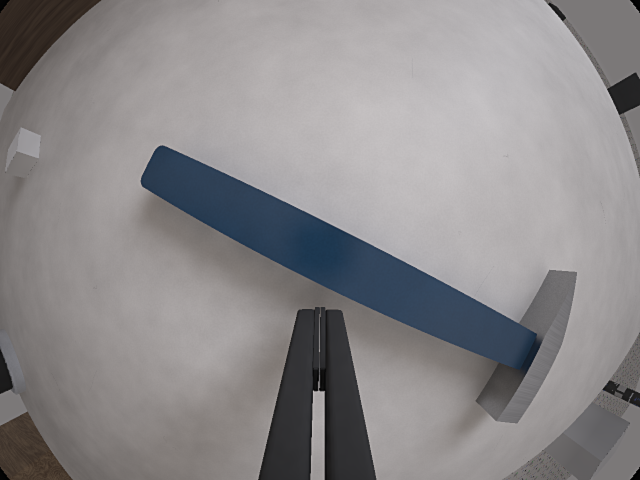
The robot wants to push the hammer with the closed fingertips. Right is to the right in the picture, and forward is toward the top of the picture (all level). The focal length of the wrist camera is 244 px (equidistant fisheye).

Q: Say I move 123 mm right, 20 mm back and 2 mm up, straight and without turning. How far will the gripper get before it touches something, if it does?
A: About 18 mm

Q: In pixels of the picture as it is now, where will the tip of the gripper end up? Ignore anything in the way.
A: (544, 332)

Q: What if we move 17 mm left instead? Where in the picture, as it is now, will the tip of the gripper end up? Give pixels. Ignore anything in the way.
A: (275, 319)

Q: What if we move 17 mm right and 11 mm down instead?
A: (359, 312)
